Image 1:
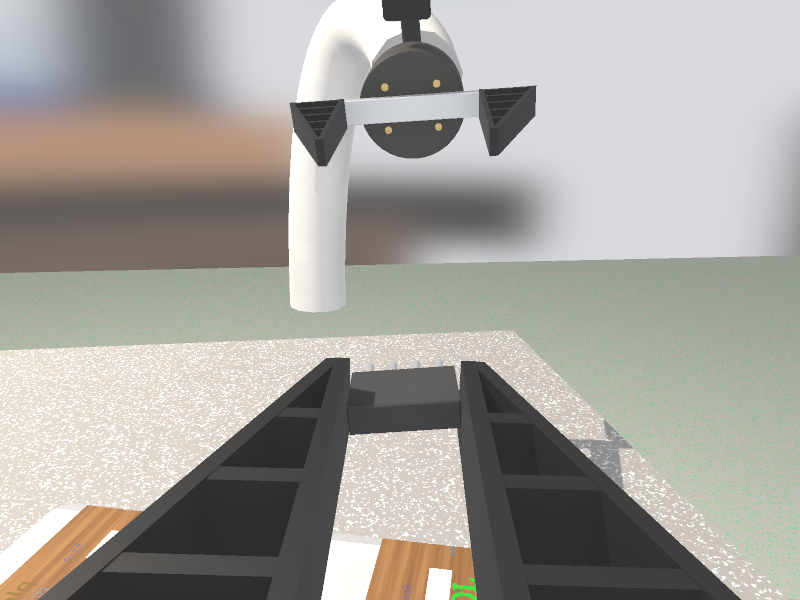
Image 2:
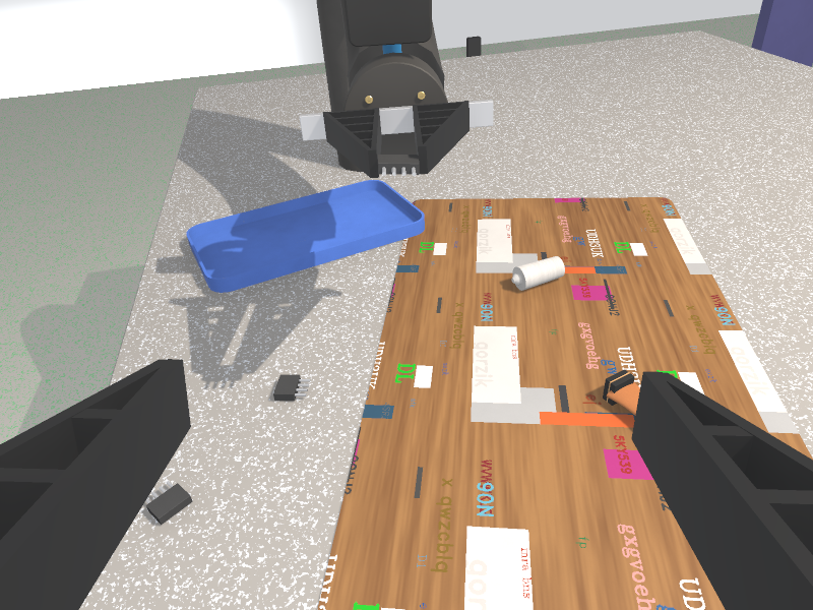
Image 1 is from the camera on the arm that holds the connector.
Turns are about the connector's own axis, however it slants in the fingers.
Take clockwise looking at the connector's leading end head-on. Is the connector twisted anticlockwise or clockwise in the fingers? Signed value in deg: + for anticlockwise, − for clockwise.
-6
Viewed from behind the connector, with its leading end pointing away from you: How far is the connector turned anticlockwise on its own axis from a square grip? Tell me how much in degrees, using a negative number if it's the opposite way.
6
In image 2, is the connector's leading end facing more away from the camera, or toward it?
toward
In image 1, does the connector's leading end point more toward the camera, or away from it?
away
